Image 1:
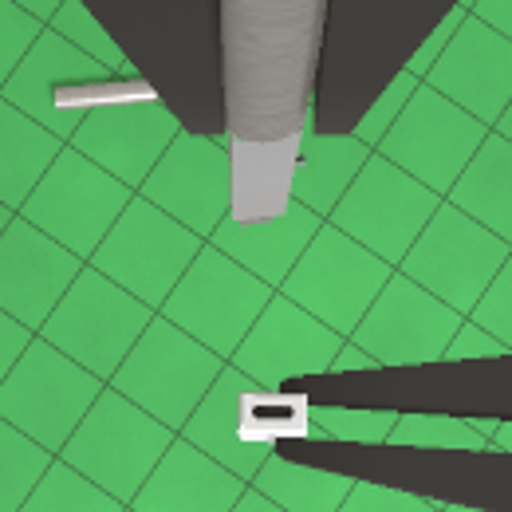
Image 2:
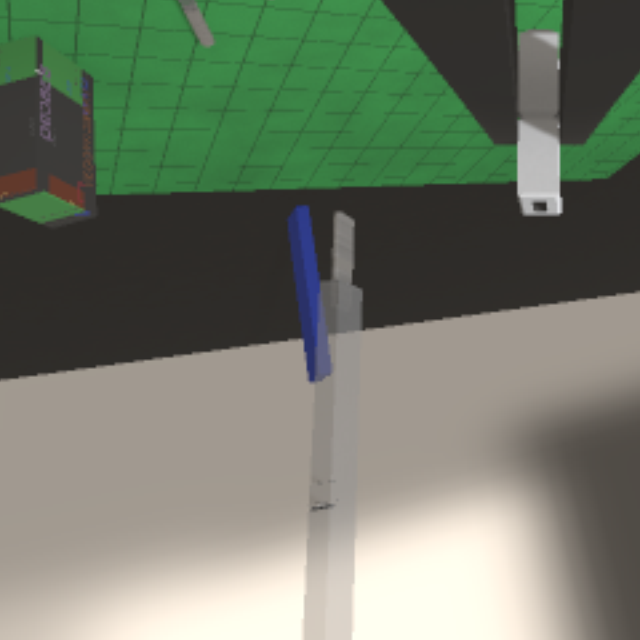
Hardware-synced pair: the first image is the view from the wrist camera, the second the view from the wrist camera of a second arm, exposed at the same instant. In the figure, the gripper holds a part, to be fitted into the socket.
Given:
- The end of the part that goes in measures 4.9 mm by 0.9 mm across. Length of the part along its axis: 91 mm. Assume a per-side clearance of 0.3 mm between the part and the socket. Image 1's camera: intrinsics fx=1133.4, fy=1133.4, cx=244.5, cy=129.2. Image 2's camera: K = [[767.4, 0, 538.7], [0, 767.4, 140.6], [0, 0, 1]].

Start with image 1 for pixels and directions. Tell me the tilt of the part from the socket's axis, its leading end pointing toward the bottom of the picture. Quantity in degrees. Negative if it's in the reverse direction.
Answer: -3
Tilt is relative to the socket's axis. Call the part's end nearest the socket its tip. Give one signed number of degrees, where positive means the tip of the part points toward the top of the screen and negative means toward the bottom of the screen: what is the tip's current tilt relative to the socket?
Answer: 3
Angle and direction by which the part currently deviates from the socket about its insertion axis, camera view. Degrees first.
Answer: 10° counterclockwise
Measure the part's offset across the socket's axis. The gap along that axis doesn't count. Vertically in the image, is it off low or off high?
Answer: High
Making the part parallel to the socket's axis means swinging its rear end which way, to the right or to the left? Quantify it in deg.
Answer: left, 2°
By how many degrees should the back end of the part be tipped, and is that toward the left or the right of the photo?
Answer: 2°, toward the left.
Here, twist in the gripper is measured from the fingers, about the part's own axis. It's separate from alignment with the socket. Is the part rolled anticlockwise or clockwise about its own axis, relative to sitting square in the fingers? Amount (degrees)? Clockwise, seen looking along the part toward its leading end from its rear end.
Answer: anticlockwise, 8°
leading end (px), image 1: (256, 221)
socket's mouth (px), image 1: (272, 412)
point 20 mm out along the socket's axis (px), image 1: (273, 398)
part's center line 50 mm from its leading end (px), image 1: (264, 129)
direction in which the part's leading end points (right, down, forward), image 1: [-0.01, 0.26, 0.96]
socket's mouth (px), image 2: (539, 206)
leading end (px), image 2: (344, 216)
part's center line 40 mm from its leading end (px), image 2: (331, 549)
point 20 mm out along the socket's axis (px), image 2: (539, 367)
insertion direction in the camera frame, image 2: [0.00, -0.94, 0.34]
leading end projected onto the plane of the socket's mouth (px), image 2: (344, 214)
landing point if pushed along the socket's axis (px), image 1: (256, 221)
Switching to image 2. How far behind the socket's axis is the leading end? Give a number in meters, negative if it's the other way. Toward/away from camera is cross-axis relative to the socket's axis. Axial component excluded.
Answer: 0.0075
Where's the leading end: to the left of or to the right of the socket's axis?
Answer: left
